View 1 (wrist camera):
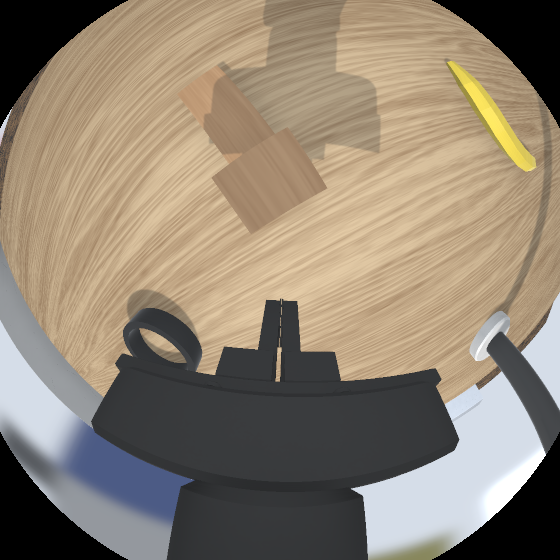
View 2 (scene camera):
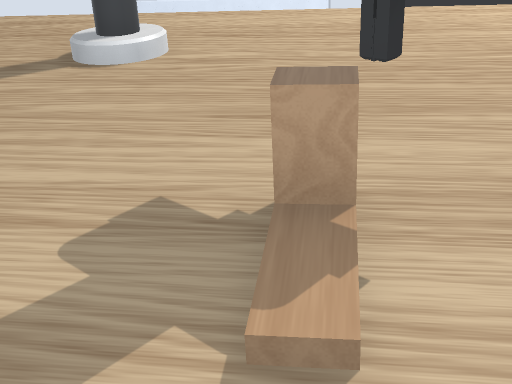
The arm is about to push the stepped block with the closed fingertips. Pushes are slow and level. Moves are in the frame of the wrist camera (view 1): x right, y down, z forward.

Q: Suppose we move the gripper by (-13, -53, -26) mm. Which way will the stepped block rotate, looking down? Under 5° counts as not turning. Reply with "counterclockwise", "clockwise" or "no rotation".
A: no rotation

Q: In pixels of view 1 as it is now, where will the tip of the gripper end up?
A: (249, 184)

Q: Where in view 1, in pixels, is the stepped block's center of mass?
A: (254, 154)

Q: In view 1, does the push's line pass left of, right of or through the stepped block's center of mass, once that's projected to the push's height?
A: Through it

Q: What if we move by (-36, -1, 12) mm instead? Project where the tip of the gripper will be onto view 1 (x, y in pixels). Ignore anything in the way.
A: (219, 303)

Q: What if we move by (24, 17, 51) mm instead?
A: (311, 321)

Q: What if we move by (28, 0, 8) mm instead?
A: (331, 307)

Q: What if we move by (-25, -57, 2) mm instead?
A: (234, 203)

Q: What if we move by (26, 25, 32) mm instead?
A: (319, 338)

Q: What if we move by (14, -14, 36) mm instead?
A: (300, 281)
